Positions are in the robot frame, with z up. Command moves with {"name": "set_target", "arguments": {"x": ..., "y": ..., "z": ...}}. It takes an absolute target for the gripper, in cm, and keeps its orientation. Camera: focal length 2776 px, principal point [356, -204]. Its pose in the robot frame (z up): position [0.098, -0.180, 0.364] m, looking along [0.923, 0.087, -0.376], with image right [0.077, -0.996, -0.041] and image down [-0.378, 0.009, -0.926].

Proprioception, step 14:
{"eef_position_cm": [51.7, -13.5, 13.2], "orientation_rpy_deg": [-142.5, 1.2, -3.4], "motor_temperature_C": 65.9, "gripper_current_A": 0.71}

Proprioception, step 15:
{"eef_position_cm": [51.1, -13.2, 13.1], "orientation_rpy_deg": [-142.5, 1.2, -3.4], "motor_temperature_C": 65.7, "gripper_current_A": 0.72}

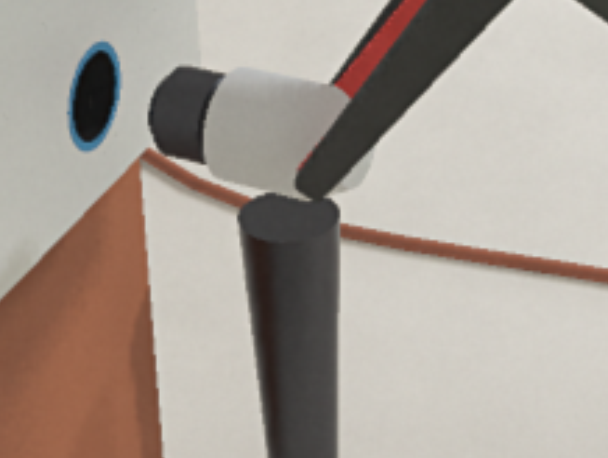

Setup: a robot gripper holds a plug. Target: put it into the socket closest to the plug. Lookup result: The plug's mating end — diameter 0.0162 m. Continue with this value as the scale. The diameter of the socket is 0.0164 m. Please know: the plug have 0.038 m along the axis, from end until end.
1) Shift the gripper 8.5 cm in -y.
{"name": "set_target", "arguments": {"x": 51.1, "y": -21.7, "z": 13.1}}
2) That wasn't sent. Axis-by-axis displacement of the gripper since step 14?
[-0.6, 0.3, -0.1]
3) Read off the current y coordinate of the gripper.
-13.2
